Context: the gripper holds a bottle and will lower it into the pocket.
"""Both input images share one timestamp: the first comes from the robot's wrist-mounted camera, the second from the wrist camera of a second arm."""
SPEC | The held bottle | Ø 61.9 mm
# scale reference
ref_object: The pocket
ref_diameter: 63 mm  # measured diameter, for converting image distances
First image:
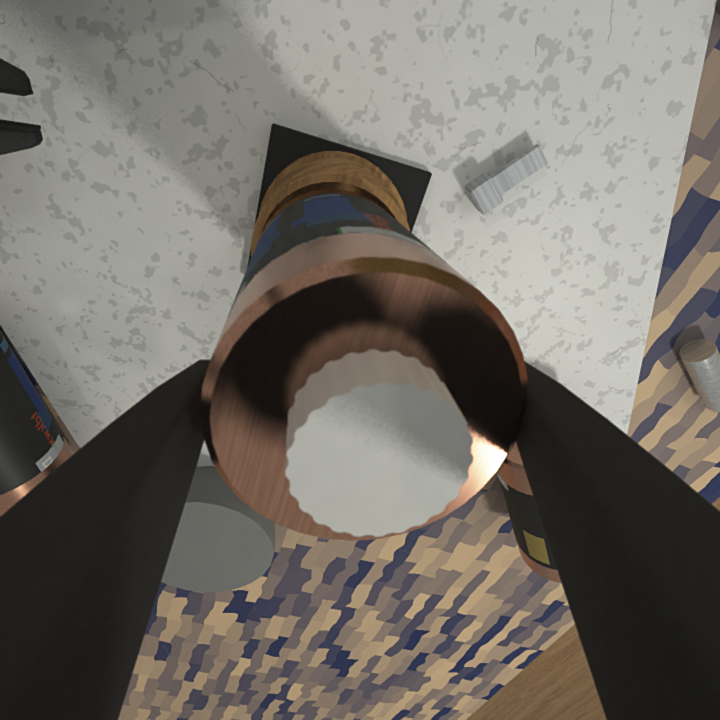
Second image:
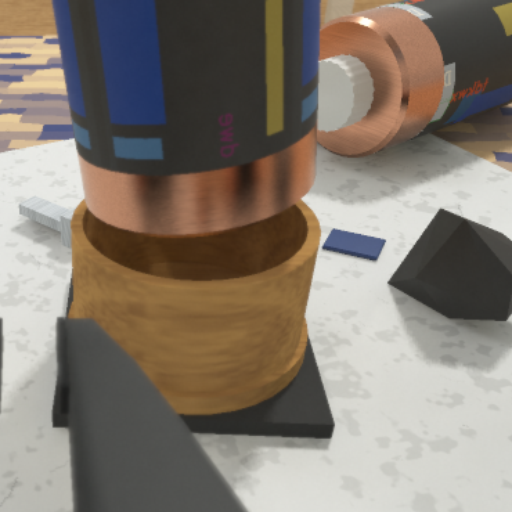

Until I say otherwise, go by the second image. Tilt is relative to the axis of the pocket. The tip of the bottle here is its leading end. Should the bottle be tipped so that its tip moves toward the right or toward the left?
Its tip should move toward the left.

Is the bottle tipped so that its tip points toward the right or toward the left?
Its tip points toward the right.

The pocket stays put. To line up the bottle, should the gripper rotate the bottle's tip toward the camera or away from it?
Rotate the tip 2° away from the camera.

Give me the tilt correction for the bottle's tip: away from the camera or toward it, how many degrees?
Away from the camera, 2°
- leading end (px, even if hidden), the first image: (332, 267)
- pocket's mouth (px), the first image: (332, 258)
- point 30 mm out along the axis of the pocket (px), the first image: (331, 286)
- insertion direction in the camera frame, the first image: [-0.04, -0.53, 0.85]
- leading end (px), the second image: (196, 187)
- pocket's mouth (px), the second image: (192, 219)
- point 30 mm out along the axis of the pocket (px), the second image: (199, 118)
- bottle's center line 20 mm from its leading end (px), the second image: (191, 117)
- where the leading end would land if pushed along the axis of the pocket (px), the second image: (193, 220)
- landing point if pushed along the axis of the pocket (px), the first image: (332, 259)

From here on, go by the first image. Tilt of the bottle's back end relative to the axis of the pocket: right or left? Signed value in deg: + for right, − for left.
+4
